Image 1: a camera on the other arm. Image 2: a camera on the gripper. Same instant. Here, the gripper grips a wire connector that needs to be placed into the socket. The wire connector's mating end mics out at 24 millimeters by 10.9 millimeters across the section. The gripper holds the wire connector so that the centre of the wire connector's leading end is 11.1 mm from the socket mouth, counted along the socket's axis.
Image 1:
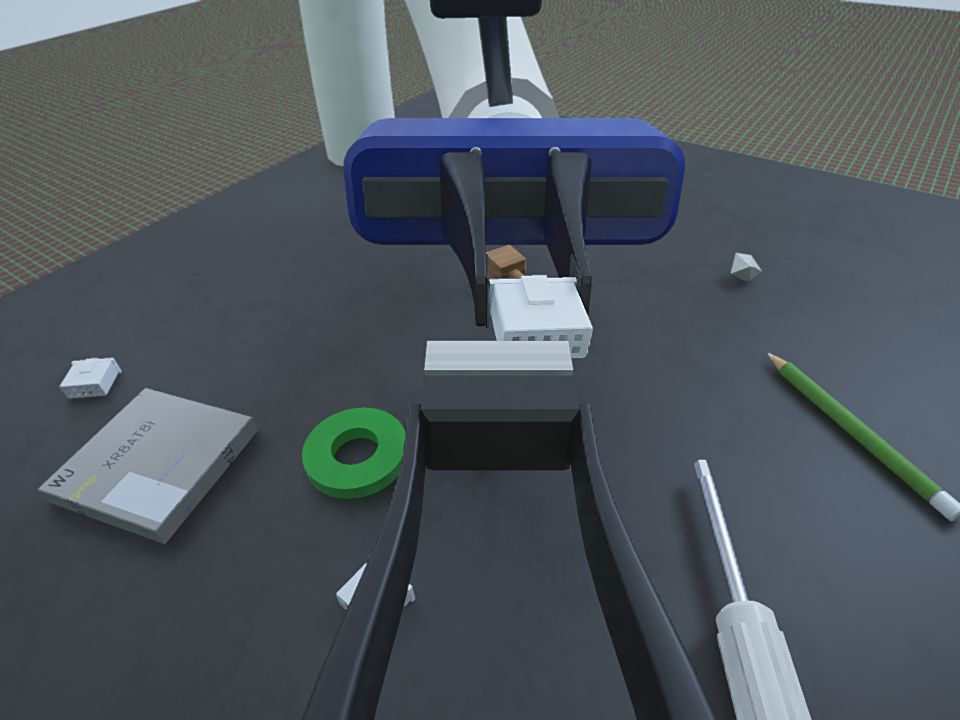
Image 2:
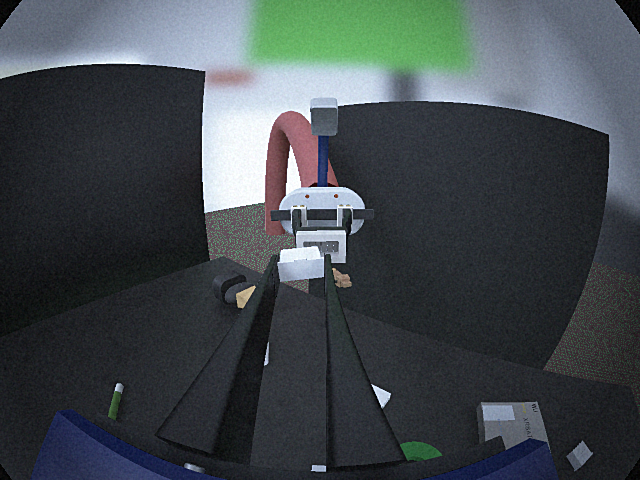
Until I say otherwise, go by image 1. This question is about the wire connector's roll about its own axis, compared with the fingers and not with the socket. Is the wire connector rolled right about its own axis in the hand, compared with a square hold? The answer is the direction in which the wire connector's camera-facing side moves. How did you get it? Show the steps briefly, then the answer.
Across its leading end, its midline runs from (502, 346) to (590, 343)
Square in the fingers, that would run from (502, 348) to (590, 341)
So it's rolled about 3° right
Answer: Yes

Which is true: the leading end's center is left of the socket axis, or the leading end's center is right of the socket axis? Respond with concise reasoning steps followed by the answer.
Leading end at (546, 344), socket at (496, 372)
Gap along the axis ≈ 11.1 mm
Pushed straight in, it lands at (550, 373)
Its miss has a component of 53.0 px right
Scale that way ≈ 3.97 px/mm
Offset = 53.0 / 3.97 = 13.4 mm
Answer: Right

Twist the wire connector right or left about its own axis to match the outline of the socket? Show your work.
Across its leading end, its midline runs from (502, 346) to (590, 343)
Matched to the socket, that would run from (502, 348) to (590, 341)
So it's rolled about 3° right
Answer: Left

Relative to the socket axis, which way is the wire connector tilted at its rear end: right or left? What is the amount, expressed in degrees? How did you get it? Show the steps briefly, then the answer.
Leading end at (546, 344)
20 mm back along its center line: (532, 300)
If it were straight, that would be at (541, 299)
The difference has a component of 8.5 px left
At about 3.45 px/mm, that's 8.5 / 3.45 = 2.5 mm
Its rear end leans asin(2.5 / 20) = 7° that way, so its leading end points right
Answer: Left, 7°

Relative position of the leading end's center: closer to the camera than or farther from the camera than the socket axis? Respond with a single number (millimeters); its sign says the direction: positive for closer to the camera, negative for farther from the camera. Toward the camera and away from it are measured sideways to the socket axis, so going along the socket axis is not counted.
-1.9

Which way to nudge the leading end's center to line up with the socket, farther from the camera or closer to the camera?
Closer
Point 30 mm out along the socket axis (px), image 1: (494, 300)
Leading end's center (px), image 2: (300, 255)
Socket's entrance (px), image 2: (321, 249)
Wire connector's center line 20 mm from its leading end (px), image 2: (301, 268)
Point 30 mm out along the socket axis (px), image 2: (320, 266)
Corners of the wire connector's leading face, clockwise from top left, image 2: (280, 249), (317, 245), (319, 261), (282, 265)
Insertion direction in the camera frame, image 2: [0.02, -0.32, 0.95]
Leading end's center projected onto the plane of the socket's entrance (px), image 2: (301, 250)

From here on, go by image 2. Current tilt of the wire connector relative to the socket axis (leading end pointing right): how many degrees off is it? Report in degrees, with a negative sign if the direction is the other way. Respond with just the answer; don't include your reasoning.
-7

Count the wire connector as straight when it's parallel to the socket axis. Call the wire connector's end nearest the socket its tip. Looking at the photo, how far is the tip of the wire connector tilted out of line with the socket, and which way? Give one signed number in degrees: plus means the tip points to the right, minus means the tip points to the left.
-7°
